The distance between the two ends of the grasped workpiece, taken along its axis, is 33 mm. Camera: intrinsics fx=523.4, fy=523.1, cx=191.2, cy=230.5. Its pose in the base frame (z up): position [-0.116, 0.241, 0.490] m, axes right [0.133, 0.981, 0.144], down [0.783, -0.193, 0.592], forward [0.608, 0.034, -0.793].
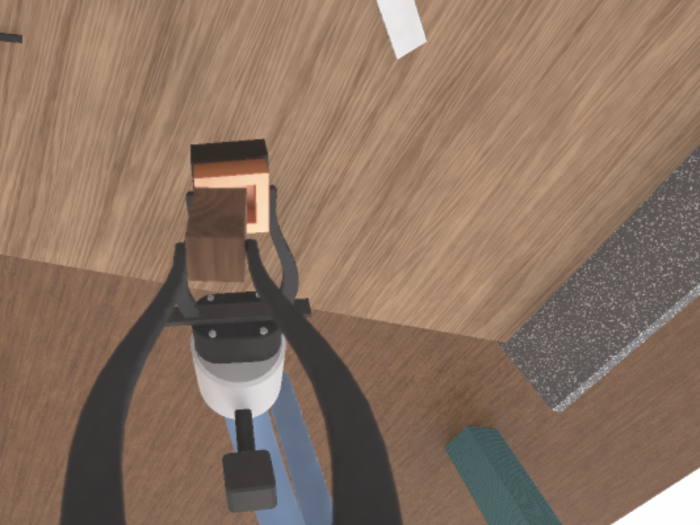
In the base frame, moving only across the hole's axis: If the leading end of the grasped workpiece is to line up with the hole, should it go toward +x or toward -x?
+x

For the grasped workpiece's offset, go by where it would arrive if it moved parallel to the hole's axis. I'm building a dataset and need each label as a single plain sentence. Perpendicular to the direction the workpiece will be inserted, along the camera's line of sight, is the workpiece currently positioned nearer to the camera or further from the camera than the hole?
It is positioned nearer to the camera.

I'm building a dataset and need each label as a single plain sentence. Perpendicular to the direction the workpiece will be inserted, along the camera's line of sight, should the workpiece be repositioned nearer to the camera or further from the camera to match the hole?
It should be repositioned further from the camera.

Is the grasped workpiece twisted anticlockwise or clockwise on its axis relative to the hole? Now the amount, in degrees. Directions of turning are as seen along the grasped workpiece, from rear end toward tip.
Clockwise, 2 deg

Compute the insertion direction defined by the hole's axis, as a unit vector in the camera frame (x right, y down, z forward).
[0.00, -0.61, 0.79]

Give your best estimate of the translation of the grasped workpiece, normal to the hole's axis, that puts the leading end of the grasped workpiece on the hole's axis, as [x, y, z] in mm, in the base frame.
[16.5, 4.7, 0.7]

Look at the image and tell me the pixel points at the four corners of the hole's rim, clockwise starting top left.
(207, 188), (256, 184), (256, 223), (210, 226)

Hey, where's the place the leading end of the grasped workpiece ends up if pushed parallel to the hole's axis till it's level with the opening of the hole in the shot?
(219, 177)

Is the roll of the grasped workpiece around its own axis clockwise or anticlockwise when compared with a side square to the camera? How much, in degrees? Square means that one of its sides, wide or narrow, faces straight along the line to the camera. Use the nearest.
Anticlockwise, 7 deg

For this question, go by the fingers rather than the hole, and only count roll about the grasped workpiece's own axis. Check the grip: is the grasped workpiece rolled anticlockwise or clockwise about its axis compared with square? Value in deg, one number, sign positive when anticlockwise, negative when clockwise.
0

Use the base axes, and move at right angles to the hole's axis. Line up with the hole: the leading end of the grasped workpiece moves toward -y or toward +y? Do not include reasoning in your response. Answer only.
+y

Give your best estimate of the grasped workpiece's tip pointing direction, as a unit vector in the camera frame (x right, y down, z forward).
[0.11, -0.61, 0.79]

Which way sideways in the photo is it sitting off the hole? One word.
left

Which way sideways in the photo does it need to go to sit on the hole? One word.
right

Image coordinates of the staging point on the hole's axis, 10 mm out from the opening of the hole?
(233, 218)

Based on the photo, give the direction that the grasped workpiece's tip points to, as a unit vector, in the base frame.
[0.02, 0.26, -0.97]

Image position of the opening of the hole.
(232, 206)

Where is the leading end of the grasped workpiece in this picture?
(221, 208)

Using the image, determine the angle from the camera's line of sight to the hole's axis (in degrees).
35 deg

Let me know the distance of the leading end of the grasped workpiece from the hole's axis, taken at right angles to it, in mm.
17.2 mm
